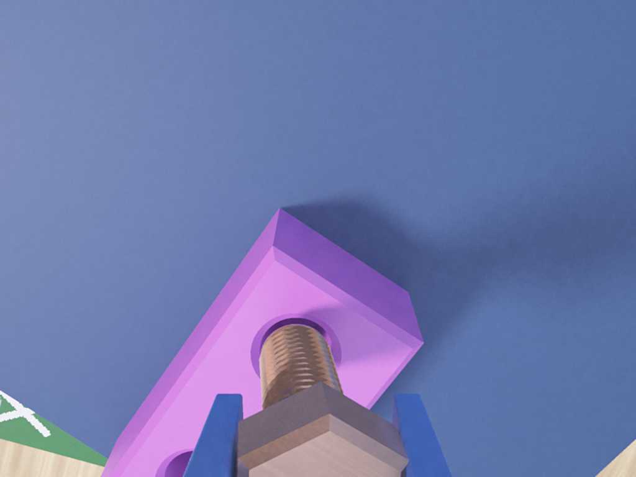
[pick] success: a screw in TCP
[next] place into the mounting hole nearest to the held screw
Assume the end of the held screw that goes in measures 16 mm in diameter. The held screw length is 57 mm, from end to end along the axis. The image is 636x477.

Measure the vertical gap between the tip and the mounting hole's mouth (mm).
7.0
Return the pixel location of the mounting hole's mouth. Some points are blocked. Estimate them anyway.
(296, 354)
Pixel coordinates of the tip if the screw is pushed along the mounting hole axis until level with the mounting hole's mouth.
(296, 341)
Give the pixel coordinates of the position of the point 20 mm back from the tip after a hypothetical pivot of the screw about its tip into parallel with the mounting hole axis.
(292, 404)
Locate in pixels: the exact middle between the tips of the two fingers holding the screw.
(317, 421)
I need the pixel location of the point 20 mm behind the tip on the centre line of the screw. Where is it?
(302, 396)
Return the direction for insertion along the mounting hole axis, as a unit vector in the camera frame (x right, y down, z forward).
[0.00, -0.31, 0.95]
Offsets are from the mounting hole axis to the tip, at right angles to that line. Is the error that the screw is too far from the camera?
No
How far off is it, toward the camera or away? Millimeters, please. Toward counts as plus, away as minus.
+3.3 mm
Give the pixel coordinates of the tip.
(295, 356)
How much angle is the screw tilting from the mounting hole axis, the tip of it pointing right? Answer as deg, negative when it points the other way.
-5
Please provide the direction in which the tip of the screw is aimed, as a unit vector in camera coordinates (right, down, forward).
[-0.10, -0.23, 0.97]
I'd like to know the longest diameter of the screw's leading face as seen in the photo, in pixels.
66
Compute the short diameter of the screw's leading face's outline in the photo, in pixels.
61
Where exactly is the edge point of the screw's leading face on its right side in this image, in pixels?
(327, 357)
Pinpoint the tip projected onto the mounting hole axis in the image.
(295, 369)
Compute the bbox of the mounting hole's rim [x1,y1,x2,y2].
[259, 321, 332, 387]
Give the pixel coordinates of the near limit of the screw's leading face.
(296, 325)
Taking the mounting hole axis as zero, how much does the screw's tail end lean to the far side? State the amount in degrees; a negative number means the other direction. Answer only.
-5
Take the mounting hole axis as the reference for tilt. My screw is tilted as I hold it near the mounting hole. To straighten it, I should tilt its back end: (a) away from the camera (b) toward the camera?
a
